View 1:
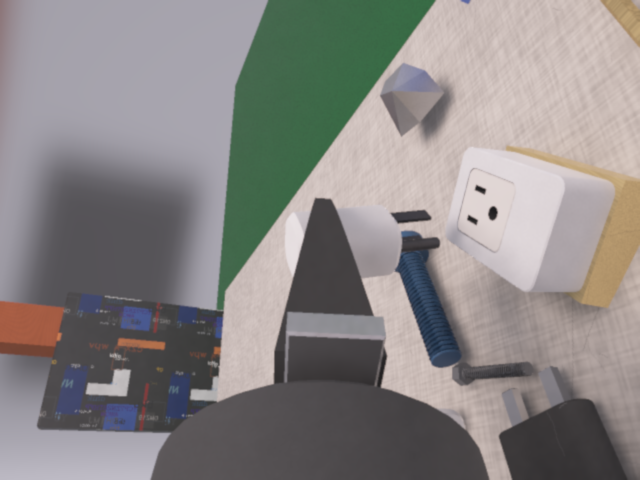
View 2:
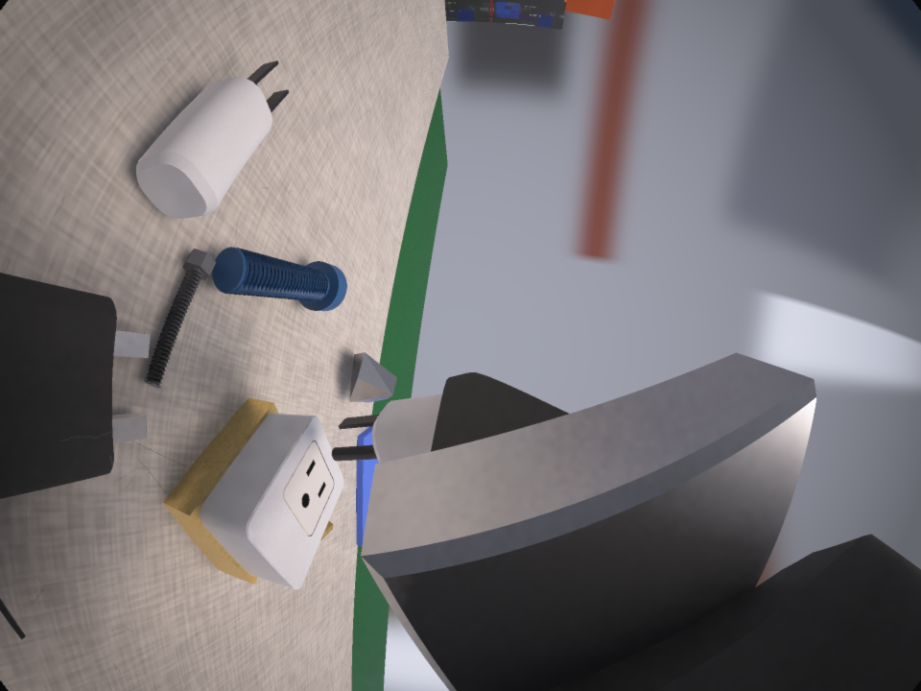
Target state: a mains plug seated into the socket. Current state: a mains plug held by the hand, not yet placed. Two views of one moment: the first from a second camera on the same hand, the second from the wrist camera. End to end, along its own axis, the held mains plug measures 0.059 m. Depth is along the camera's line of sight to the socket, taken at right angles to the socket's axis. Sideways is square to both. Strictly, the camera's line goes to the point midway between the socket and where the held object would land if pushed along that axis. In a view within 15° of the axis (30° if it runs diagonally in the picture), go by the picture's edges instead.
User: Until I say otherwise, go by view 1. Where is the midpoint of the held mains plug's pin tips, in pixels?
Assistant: (431,234)

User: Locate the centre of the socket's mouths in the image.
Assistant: (483,208)

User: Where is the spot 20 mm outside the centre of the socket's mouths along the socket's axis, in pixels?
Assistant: (439,205)

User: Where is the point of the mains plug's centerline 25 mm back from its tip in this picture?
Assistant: (374,240)

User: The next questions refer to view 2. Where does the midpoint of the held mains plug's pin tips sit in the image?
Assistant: (341,445)

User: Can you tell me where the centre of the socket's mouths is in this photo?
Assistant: (311,488)

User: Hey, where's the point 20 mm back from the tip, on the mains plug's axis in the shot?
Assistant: (392,442)

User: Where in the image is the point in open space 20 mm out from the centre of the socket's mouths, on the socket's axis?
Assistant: (359,494)

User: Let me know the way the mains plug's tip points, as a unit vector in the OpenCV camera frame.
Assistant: [-0.97, 0.17, 0.19]

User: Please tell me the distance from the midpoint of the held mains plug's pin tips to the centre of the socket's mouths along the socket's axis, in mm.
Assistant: 14

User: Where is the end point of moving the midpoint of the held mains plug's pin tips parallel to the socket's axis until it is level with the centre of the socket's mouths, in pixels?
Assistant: (308,443)

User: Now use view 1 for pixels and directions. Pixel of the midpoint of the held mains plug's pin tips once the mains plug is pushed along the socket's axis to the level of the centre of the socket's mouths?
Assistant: (461,235)

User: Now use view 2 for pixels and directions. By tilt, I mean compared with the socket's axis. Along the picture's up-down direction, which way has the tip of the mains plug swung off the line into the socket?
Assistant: Downward

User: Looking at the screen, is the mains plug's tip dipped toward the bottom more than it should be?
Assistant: Yes

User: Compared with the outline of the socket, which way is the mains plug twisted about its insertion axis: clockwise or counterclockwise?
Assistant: It's twisted clockwise.

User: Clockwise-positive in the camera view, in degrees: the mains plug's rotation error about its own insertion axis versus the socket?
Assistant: 13°

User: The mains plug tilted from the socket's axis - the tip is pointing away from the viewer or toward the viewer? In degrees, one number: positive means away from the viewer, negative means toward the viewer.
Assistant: 6

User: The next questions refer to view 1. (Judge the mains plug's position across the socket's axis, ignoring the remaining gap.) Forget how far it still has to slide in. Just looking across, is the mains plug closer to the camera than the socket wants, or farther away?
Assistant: farther away

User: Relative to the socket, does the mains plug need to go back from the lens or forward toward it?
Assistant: Forward toward the lens, 14 mm.
